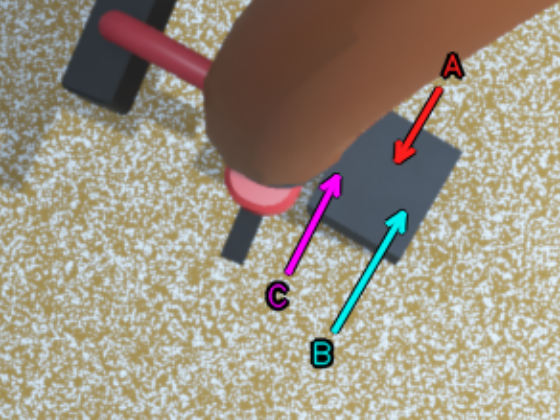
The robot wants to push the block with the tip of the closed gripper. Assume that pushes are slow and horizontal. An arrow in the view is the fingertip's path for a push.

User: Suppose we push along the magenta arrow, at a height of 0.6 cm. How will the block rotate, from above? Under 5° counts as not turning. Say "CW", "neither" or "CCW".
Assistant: CW
